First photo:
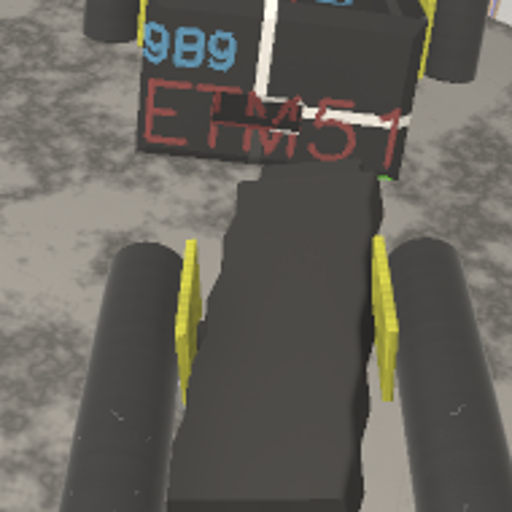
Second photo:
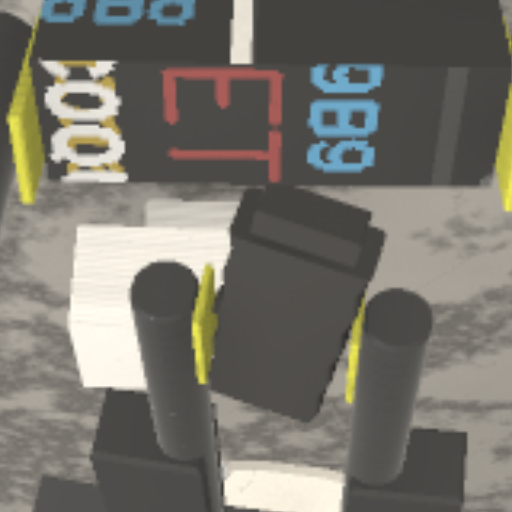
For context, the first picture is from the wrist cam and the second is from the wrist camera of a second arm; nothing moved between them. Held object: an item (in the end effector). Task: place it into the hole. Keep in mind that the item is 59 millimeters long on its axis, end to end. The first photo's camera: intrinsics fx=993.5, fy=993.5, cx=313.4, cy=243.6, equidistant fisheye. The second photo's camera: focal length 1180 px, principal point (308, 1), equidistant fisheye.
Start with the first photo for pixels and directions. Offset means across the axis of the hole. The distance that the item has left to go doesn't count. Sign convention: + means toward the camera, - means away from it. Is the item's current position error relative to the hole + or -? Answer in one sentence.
The error is -.

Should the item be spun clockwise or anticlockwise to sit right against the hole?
clockwise

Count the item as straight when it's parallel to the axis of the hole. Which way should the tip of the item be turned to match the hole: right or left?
Left

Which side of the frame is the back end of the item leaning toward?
Left

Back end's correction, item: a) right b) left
a

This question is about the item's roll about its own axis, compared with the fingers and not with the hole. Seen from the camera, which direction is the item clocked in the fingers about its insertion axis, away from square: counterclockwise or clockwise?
counterclockwise

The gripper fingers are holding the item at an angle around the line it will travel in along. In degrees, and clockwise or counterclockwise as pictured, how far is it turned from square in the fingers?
9.5 degrees, counterclockwise

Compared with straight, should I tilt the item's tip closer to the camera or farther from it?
Farther from the camera.

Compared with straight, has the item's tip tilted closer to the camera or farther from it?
Closer to the camera.

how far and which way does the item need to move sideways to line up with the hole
8 mm left

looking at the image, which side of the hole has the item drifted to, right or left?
right

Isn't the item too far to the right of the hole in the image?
Yes
